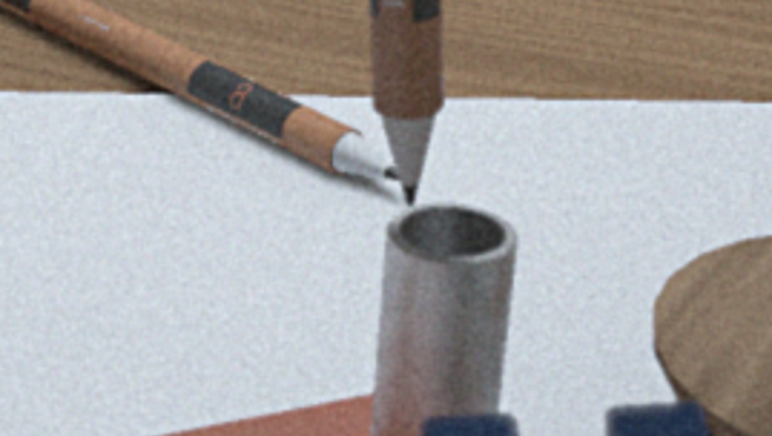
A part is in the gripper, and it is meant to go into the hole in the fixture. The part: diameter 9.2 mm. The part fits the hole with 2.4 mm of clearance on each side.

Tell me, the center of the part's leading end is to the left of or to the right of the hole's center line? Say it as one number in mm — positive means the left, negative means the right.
5.7

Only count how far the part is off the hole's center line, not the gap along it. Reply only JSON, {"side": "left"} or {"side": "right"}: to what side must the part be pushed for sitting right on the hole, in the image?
{"side": "right"}

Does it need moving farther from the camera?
No.

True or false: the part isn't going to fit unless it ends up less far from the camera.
True

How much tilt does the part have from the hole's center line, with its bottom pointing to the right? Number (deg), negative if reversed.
5

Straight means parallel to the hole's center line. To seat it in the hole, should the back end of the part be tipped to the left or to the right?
right
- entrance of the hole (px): (452, 231)
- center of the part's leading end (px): (410, 205)
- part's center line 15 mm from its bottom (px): (408, 101)
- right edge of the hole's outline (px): (506, 235)
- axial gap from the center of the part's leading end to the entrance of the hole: 1.3 mm
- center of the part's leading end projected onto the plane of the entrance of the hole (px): (409, 214)
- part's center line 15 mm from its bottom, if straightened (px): (419, 99)
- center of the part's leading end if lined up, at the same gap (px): (453, 222)
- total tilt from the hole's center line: 6°
